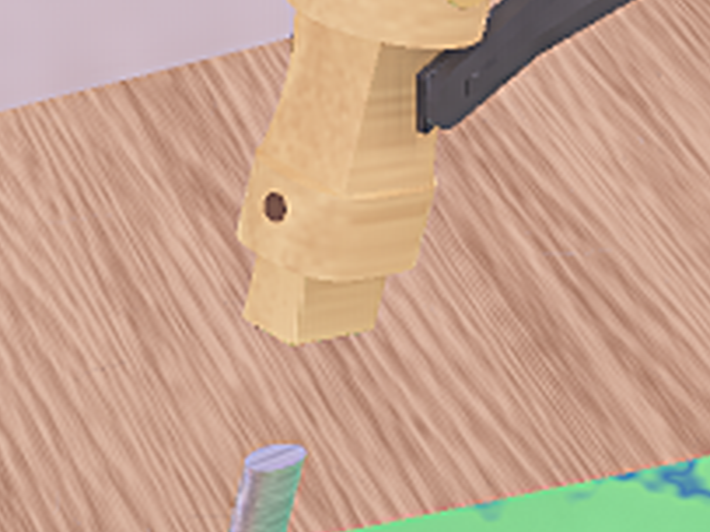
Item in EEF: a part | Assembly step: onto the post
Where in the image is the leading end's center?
(308, 324)
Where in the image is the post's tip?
(275, 457)
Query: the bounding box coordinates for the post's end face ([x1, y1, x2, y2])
[244, 443, 305, 470]
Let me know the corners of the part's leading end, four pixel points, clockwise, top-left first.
(239, 317), (325, 301), (375, 331), (290, 347)
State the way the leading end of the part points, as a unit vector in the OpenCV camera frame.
[-0.25, 0.92, 0.29]
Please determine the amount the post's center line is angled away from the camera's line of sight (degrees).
66 degrees
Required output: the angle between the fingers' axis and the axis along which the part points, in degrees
65 degrees
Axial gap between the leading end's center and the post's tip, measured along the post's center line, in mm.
23 mm
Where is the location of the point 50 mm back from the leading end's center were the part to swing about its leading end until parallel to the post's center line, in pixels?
(378, 36)
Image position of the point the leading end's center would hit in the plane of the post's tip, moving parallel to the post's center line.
(277, 449)
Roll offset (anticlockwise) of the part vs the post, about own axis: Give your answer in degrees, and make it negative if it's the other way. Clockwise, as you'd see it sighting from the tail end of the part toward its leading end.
-10
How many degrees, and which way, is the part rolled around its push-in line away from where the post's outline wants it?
10° clockwise.
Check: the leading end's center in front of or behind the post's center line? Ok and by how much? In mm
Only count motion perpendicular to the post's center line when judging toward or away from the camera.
behind, 3 mm
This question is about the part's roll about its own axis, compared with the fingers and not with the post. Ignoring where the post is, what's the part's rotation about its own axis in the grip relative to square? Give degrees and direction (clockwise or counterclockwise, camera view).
10° clockwise
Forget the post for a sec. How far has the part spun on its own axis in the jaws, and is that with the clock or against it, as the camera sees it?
10 degrees with the clock
